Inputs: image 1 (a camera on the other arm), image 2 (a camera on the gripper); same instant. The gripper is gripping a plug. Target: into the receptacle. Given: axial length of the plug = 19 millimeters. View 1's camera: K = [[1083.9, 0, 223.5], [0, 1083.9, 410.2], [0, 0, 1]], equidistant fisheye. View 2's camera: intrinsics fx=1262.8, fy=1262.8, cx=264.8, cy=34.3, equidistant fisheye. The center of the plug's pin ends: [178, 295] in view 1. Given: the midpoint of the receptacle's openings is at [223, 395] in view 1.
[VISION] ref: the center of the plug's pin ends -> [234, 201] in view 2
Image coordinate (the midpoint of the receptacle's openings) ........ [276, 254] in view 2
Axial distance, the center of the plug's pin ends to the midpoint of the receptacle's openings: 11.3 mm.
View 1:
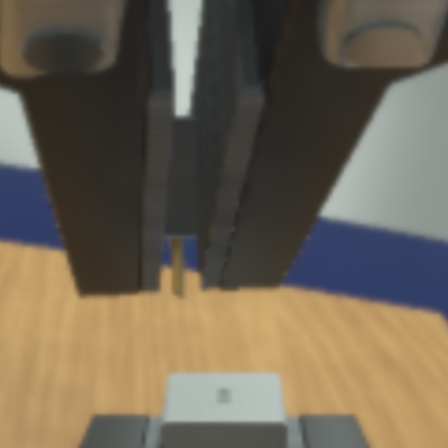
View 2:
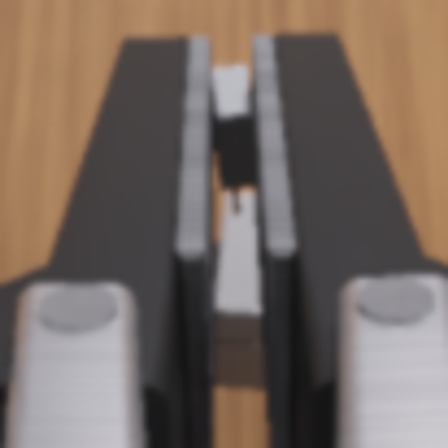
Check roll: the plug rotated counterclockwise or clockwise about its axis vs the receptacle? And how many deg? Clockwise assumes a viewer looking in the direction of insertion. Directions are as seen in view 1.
Unclear from this view: somewhere between 11° clockwise and 28° counterclockwise. A closer look or another angle would help.
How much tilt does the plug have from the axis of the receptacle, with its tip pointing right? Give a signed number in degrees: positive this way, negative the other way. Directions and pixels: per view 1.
+1
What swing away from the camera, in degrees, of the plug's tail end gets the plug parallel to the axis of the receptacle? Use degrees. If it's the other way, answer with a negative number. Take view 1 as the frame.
-3
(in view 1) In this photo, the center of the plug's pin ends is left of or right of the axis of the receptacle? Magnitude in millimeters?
5 mm left
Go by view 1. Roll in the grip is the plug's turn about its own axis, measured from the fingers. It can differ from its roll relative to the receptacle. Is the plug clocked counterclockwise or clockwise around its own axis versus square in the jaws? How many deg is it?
Can't tell exactly from this view: somewhere between 17° clockwise and 22° counterclockwise. A closer look or another angle would help.
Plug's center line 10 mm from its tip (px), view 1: [175, 202]
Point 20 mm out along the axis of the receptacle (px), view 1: [223, 215]
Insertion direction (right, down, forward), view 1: [0.00, 0.93, 0.37]
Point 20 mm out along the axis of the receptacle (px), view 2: [283, 163]
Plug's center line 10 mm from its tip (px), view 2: [233, 146]
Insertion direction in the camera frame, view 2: [-0.02, 0.60, 0.80]
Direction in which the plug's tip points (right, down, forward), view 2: [-0.01, 0.64, 0.76]
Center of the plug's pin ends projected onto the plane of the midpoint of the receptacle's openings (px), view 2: [234, 250]
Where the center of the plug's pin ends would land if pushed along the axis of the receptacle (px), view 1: [180, 395]
